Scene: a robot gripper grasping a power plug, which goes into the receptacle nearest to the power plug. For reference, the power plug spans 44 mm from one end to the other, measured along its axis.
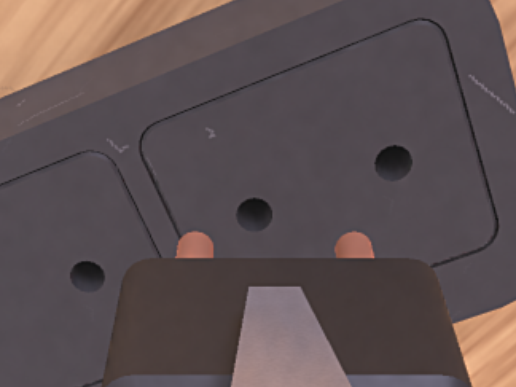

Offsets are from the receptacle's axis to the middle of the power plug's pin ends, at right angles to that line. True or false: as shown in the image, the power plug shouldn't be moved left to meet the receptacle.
True

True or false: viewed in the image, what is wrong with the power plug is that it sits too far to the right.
False

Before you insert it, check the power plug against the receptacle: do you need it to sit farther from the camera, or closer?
Closer

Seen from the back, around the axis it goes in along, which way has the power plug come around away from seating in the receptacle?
Clockwise

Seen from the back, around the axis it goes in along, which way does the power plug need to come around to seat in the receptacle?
Counterclockwise
